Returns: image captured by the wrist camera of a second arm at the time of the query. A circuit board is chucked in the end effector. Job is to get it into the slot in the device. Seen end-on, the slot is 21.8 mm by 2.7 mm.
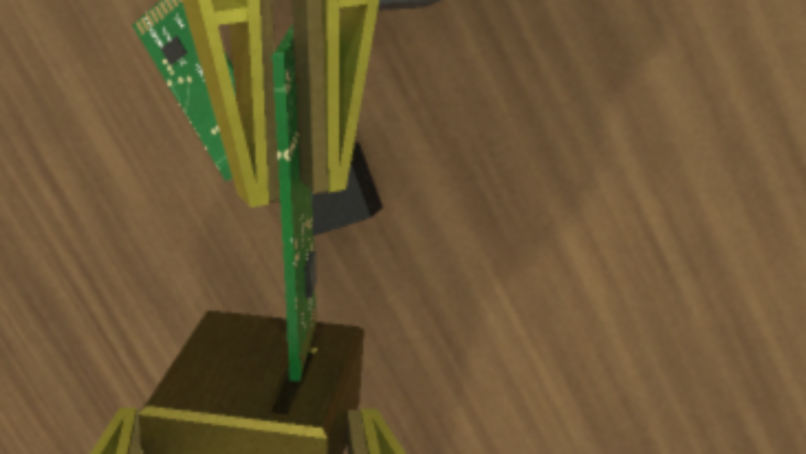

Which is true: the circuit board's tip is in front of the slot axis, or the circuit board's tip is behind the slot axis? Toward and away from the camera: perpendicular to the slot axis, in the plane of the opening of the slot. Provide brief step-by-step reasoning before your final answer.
Tip at (303, 350), slot at (292, 378)
Gap along the axis ≈ 0.5 mm
Pushed straight in, it lands at (303, 353)
Its miss has a component of 25.8 px away from the viewer
Scale that way ≈ 2.83 px/mm
Offset = 25.8 / 2.83 = 9.1 mm
Answer: behind
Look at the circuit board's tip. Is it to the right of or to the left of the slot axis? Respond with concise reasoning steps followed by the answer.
Tip at (303, 350), slot at (292, 378)
Gap along the axis ≈ 0.5 mm
Pushed straight in, it lands at (303, 353)
Its miss has a component of 10.2 px to the right
Scale that way ≈ 6.09 px/mm
Offset = 10.2 / 6.09 = 1.7 mm
Answer: right
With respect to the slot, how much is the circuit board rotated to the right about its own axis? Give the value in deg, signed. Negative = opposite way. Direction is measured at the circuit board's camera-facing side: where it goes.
+3
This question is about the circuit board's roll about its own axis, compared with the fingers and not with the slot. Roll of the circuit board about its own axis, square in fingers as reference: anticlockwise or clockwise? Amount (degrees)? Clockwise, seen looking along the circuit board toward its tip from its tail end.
clockwise, 30 degrees
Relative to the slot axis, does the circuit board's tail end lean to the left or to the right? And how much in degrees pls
left, 4 degrees
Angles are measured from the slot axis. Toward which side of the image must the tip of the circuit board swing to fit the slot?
Left
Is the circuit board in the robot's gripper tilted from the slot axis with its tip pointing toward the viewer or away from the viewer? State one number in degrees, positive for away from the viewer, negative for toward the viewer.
+1
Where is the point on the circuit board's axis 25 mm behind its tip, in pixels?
(297, 207)
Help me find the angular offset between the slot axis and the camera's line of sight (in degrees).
62 degrees
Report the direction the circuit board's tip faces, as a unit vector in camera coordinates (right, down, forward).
[0.06, 0.83, 0.55]
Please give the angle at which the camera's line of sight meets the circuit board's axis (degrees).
62 degrees
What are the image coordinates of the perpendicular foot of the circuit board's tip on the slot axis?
(292, 375)
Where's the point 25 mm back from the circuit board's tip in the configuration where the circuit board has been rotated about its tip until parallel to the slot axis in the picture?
(308, 205)
